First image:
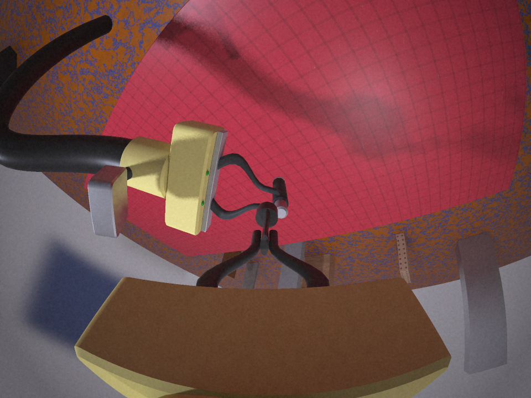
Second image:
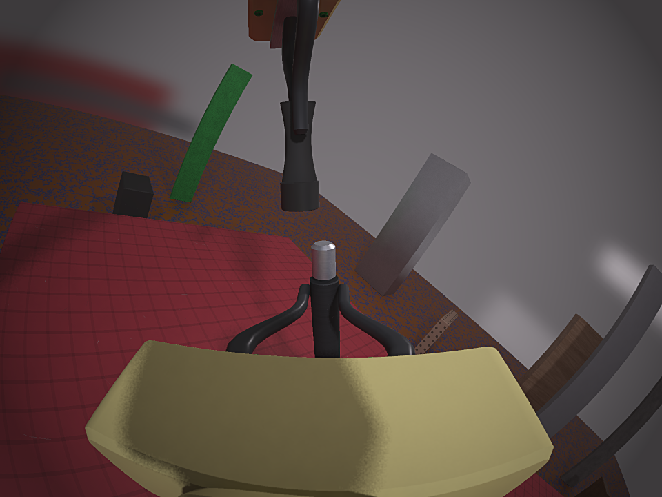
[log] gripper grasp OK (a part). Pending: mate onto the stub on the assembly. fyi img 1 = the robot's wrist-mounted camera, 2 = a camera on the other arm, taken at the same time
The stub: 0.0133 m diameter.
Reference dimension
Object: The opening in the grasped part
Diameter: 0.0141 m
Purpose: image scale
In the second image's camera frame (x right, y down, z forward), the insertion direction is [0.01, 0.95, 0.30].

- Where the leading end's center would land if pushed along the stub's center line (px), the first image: (267,200)
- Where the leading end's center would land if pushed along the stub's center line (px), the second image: (302,252)
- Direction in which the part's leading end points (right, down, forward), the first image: [0.02, -0.38, 0.92]
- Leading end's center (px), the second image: (300,208)
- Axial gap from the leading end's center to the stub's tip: 22.1 mm
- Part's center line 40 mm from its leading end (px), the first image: (265,237)
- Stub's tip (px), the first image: (281,213)
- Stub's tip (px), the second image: (323,243)
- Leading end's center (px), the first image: (267,211)
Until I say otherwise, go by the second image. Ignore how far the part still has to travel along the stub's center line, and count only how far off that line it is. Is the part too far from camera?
No
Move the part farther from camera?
Yes
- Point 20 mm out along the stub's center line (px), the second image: (322,206)
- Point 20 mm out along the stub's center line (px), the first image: (281,223)
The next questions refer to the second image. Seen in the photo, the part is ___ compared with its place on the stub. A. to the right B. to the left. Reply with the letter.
B
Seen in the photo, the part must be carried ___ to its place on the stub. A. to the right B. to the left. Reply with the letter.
A
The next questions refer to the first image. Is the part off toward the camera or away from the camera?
toward the camera
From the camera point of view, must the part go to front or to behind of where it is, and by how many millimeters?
To behind, 13.2 mm
